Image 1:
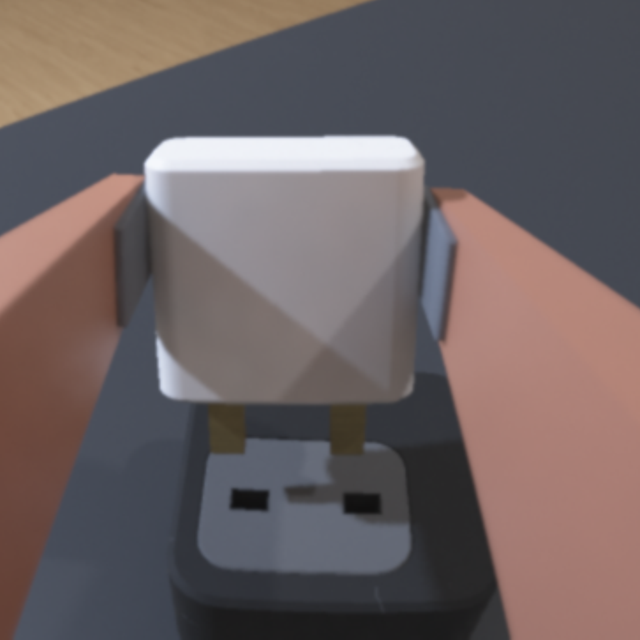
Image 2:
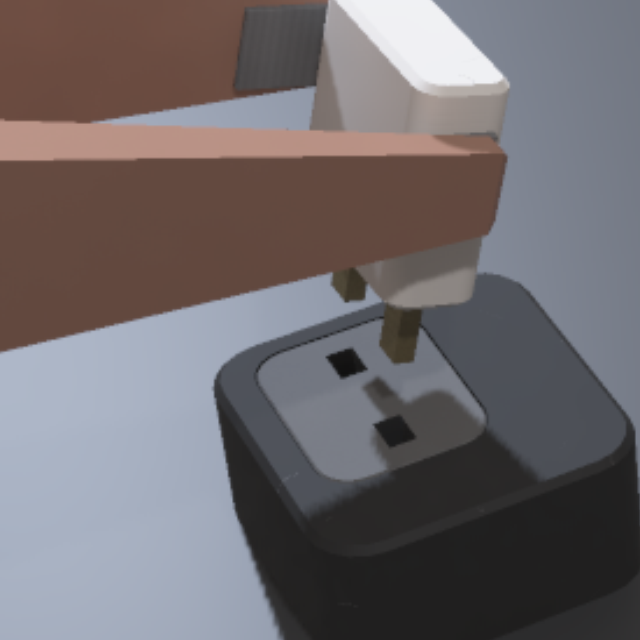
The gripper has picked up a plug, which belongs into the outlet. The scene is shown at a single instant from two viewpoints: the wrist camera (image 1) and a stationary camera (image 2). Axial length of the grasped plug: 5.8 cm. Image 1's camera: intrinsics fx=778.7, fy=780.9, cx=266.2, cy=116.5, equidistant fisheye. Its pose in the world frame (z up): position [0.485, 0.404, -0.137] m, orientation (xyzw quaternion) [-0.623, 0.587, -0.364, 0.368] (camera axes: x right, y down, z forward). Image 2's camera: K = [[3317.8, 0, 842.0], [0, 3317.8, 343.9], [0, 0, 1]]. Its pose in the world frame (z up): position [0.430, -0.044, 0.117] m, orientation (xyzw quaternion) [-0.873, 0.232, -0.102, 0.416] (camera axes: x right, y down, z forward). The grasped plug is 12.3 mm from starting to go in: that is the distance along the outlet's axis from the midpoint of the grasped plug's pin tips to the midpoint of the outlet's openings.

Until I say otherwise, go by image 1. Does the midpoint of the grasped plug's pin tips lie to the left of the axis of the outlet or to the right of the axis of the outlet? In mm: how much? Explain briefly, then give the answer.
Tip at (287, 450), outlet at (306, 502)
Gap along the axis ≈ 12.3 mm
Pushed straight in, it lands at (284, 487)
Its miss has a component of 22.3 px to the left
Scale that way ≈ 5.1 px/mm
Offset = 22.3 / 5.1 = 4.4 mm
Final answer: left, 4.4 mm
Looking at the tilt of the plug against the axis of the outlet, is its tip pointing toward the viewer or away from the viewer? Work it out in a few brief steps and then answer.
If it were straight, the plug would be seen about 38° from end-on
It's seen about 54° from end-on
Its top leans 54 - 38 = 16° away from the viewer, so its tip points toward the viewer
Final answer: toward
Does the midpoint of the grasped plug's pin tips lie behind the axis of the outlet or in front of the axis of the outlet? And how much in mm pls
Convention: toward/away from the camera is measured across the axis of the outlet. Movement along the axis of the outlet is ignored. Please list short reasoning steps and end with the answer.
Image 1: tip at (287, 450), outlet at (306, 502)
Image 2: tip at (371, 324), outlet at (370, 396)
Let g be the gap along the axis, d the offset away from image 1's camera, and s the offset to the right in image 1
s ≈ -4.4 mm
In image 1 it looks 9.5 mm out along the axis: 0.56 g + 0.83 d + 0.02 s = 9.5
In image 2 it looks 1.9 mm across the axis (right is positive): 0.96 d + 0.26 s = 1.9
Solving: g = 12.4 mm, d = 3.2 mm
Final answer: behind, 3.2 mm
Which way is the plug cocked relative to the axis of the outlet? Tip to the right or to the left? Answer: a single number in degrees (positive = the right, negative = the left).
4
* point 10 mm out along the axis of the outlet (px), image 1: (309, 473)
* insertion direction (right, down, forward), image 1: [-0.02, 0.89, 0.46]
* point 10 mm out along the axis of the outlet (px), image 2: (364, 353)
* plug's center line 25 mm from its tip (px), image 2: (391, 201)
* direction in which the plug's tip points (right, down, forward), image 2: [-0.21, 0.86, 0.47]
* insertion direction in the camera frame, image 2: [0.02, 0.77, 0.63]
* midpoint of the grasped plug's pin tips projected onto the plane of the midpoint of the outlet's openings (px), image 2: (378, 377)
